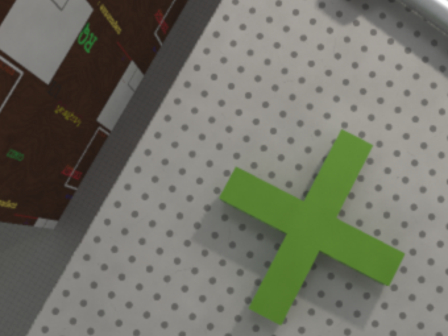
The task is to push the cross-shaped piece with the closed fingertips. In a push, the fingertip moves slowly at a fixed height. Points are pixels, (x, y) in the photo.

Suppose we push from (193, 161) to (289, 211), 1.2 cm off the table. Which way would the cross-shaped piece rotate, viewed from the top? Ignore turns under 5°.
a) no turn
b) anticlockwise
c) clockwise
a
